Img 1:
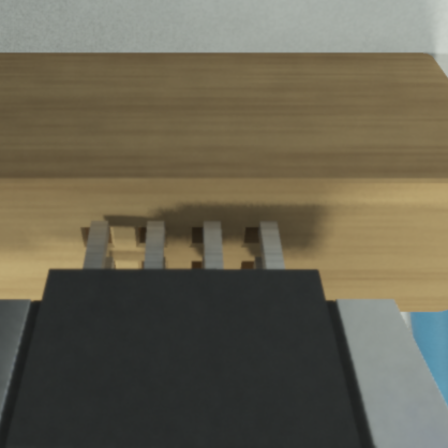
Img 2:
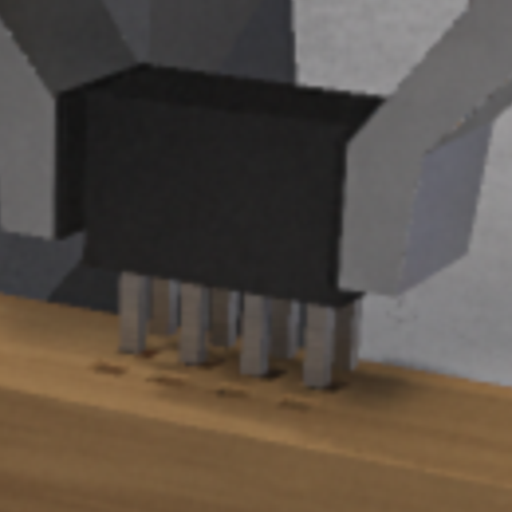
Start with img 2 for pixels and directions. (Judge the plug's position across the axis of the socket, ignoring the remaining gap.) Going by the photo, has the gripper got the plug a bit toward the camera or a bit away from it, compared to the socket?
A bit away from the camera, 3.1 mm.

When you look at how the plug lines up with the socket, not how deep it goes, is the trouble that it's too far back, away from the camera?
Yes

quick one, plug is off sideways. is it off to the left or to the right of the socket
to the right

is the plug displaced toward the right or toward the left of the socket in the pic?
toward the right
